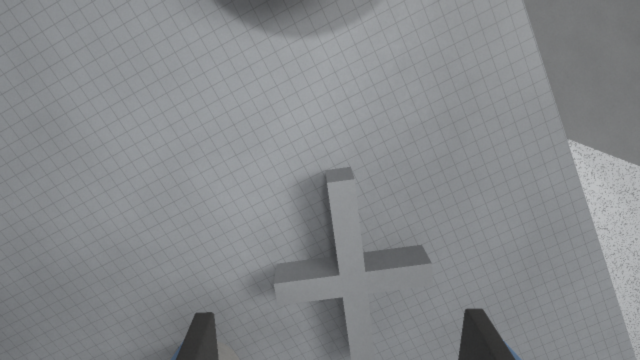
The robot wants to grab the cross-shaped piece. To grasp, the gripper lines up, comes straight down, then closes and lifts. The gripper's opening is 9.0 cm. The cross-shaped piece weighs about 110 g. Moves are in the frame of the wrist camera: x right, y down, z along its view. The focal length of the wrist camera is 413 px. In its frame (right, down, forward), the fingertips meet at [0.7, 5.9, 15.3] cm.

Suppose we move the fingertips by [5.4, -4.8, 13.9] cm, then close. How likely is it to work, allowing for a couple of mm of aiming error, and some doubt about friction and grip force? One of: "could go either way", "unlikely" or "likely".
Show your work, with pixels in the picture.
Open fingertips: [343, 195] and [470, 194]
Their height above the table: 0.5 cm
Way in: a finger hits the cross-shaped piece at [344, 189].
Answer: unlikely

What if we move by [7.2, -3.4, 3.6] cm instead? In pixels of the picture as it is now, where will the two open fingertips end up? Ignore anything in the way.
[395, 235] and [590, 233]

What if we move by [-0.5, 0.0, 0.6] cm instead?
[206, 335] and [441, 331]

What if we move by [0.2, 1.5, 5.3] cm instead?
[248, 330] and [428, 327]

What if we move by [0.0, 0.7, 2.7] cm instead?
[232, 333] and [439, 330]

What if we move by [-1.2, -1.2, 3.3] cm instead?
[208, 285] and [409, 283]
